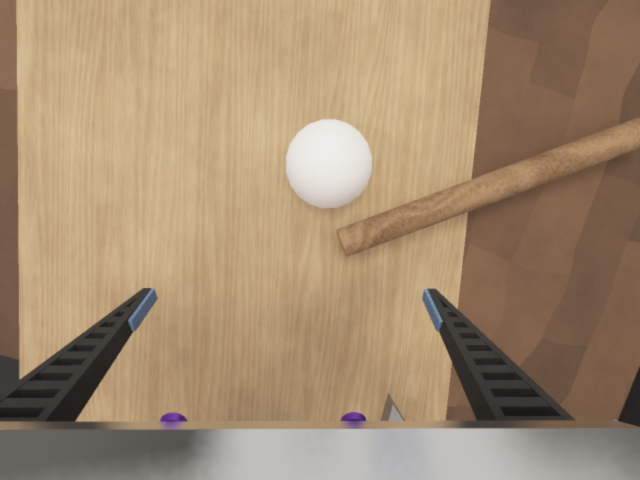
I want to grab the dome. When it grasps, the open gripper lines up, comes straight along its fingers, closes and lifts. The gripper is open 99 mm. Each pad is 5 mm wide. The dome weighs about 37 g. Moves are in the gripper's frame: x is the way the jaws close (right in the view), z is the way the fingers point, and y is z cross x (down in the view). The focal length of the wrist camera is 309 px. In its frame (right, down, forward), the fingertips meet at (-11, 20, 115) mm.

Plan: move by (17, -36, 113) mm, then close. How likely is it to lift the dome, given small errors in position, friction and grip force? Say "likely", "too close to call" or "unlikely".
unlikely
